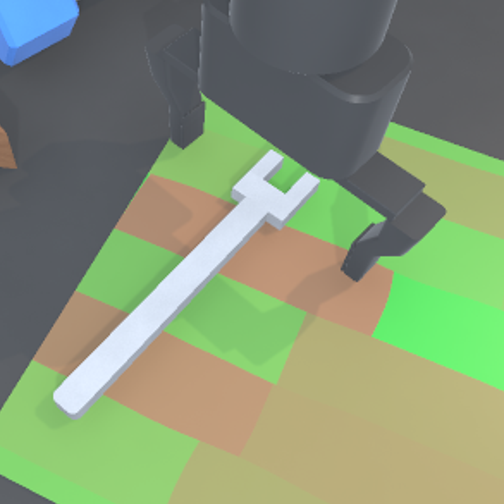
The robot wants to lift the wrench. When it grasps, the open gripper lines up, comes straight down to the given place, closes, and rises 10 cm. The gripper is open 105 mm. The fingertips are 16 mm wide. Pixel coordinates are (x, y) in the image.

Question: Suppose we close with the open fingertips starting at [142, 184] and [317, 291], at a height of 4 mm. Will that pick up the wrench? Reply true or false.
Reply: true
